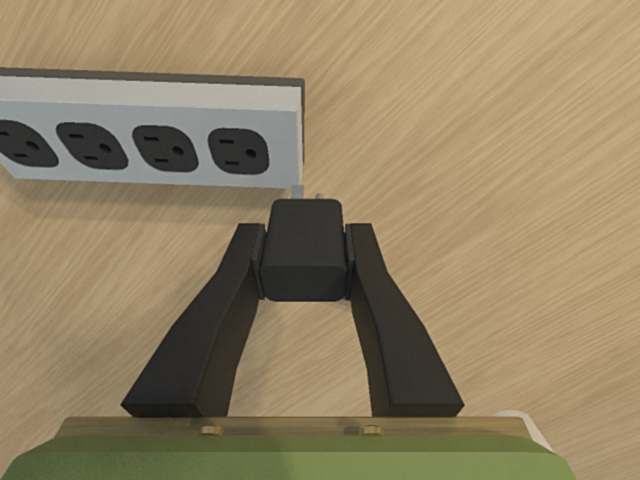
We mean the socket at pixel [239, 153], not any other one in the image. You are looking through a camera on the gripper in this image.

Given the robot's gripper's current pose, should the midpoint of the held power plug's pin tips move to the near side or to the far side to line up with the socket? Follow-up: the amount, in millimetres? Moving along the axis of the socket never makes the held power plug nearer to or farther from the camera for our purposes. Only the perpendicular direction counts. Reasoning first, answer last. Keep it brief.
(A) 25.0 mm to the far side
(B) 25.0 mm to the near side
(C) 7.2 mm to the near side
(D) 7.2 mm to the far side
Tip at (308, 196), socket at (239, 153)
Gap along the axis ≈ 11.8 mm
Pushed straight in, it lands at (309, 181)
Its miss has a component of 10.9 px to the far side
Scale that way ≈ 1.51 px/mm
Offset = 10.9 / 1.51 = 7.2 mm
So: C
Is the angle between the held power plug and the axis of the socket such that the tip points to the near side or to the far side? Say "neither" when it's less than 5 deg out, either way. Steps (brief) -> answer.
If it were straight, the held power plug would be seen about 42° from end-on
It's seen about 35° from end-on
Its rear end leans 42 - 35 = 7° to the near side, so its tip points to the far side
So: Far side
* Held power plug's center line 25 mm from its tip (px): (306, 226)
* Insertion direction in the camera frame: [0.03, -0.77, 0.64]
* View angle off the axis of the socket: 37 deg
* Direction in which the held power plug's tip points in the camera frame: [0.00, -0.69, 0.73]
